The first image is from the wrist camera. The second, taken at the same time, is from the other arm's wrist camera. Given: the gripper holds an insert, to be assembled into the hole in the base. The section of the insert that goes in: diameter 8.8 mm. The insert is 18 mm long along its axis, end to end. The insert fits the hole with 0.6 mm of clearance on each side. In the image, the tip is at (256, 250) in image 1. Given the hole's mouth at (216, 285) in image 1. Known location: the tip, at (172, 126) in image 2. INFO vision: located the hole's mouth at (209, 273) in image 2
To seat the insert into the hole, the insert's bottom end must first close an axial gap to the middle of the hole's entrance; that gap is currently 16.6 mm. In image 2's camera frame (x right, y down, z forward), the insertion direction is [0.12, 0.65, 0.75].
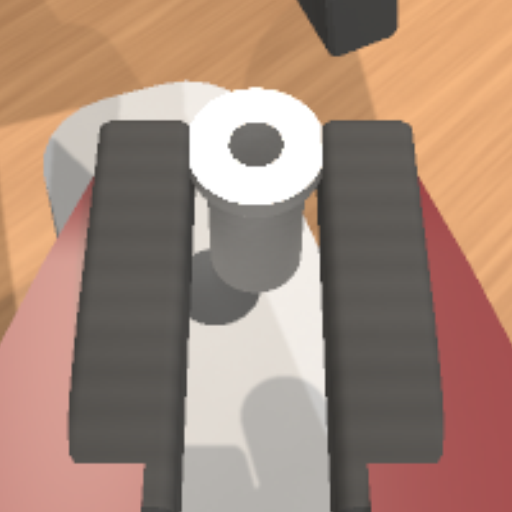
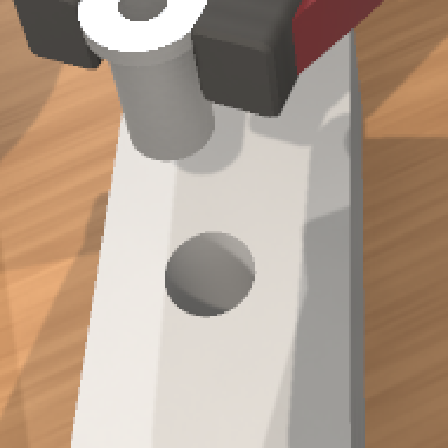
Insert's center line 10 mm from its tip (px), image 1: (256, 194)
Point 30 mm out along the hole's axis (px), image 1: (208, 103)
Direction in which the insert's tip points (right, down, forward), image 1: [0.00, 0.69, 0.72]
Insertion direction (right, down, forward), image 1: [0.00, 0.75, 0.66]
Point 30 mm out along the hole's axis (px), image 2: (155, 117)
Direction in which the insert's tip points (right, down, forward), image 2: [0.09, 0.71, 0.70]
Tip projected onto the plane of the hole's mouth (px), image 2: (199, 208)
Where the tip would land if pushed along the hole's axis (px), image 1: (256, 342)

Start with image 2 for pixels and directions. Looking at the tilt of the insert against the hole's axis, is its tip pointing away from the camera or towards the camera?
Towards

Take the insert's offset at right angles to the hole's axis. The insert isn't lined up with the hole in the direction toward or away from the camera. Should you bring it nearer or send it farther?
Nearer

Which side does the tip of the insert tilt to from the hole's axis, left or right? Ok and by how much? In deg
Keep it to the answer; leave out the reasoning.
3° left

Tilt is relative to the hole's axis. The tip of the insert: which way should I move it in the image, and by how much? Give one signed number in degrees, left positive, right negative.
-3°

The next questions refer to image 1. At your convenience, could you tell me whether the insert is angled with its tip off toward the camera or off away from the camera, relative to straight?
Away

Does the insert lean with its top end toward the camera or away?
toward
